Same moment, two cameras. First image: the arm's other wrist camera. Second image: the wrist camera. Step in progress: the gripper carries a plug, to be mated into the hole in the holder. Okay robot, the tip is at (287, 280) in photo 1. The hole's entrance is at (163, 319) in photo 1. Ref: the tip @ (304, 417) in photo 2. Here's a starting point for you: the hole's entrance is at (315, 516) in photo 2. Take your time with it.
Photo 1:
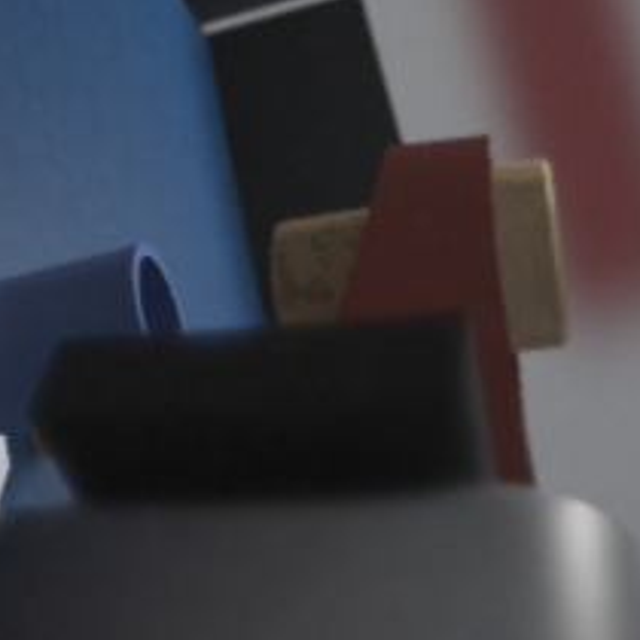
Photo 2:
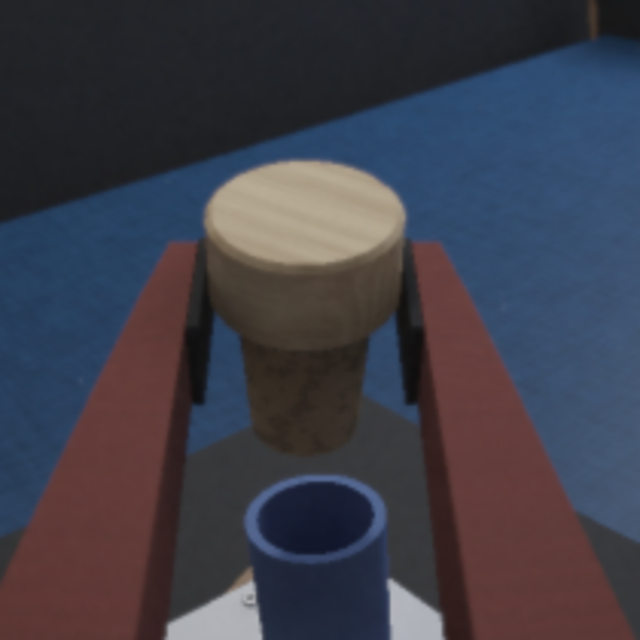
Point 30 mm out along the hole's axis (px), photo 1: (343, 272)
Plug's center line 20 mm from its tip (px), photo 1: (412, 268)
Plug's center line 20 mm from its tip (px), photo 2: (304, 328)
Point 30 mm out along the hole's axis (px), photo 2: (302, 377)
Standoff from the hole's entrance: 20.9 mm
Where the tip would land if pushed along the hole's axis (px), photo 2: (313, 511)
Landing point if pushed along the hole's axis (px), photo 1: (163, 312)
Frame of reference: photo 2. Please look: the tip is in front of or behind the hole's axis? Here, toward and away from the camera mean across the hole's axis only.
Behind
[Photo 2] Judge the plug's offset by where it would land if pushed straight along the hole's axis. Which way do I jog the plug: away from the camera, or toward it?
toward
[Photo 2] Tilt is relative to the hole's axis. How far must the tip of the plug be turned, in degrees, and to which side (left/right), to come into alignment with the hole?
4 degrees, right
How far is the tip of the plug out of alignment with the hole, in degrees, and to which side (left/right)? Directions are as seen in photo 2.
4 degrees, left
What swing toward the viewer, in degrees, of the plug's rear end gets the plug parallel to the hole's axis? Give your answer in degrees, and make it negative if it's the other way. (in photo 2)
-11
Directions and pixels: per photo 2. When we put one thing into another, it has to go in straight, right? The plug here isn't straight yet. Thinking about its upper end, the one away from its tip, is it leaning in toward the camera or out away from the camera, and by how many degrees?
In toward the camera, 11 degrees.
